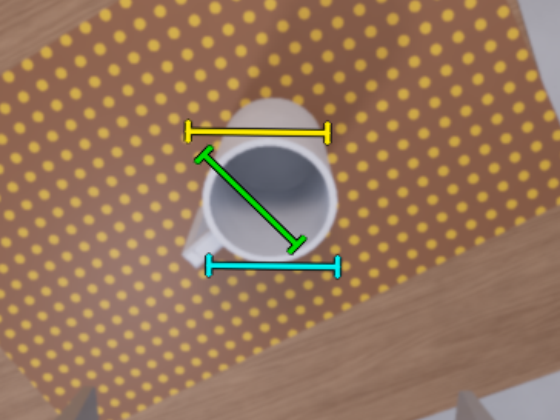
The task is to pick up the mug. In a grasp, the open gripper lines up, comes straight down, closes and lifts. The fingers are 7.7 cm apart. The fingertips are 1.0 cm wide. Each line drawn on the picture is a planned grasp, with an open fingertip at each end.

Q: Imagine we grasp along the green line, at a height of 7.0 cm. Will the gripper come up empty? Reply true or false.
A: false
